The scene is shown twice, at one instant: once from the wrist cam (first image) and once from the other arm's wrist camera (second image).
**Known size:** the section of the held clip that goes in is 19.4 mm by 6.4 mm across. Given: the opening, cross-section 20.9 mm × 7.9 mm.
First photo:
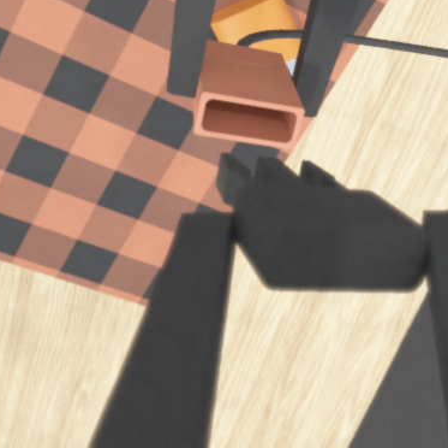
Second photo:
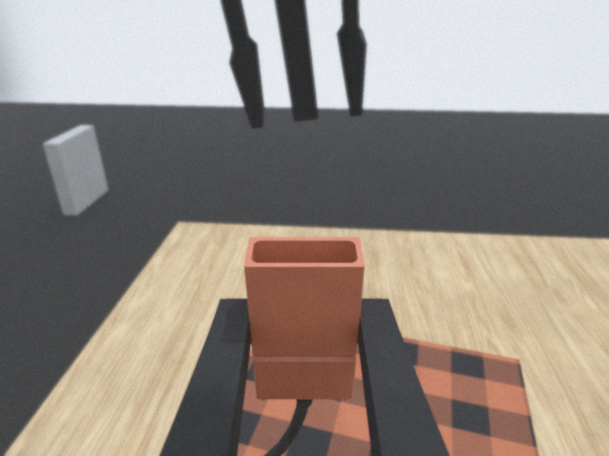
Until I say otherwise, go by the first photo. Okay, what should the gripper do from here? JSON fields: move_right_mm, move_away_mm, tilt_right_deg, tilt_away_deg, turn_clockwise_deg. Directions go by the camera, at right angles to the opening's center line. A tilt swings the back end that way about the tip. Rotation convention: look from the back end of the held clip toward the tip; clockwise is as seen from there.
{"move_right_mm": -0.8, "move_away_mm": 2.4, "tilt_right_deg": -12, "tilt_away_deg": 10, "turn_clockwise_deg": 1}
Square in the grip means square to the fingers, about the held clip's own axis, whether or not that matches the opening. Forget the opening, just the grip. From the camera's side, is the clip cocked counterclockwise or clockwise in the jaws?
clockwise
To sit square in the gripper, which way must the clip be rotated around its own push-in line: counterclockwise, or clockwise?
It must be rotated counterclockwise, by 11 degrees.
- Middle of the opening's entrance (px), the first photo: [249, 121]
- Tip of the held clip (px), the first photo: [264, 173]
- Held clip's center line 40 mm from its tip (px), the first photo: [346, 253]
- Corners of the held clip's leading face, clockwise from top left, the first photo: [220, 151], [311, 160], [305, 193], [215, 186]
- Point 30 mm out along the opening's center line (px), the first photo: [262, 187]
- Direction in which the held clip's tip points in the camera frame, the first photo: [-0.36, -0.15, 0.92]
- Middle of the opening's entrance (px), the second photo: [304, 251]
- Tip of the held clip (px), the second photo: [305, 111]
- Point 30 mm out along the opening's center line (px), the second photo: [304, 102]
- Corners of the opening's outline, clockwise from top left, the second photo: [254, 240], [354, 240], [358, 263], [250, 263]
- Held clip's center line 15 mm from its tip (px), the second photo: [292, 14]
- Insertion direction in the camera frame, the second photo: [0.00, 0.85, 0.53]
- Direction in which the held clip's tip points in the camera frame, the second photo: [0.12, 0.69, 0.72]
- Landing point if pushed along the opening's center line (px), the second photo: [305, 258]
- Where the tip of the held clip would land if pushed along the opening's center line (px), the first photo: [251, 111]
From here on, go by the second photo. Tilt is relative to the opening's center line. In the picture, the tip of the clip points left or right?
right
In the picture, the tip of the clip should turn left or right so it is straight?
left
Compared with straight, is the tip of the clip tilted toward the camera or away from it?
The tip is tilted 14° away from the camera.
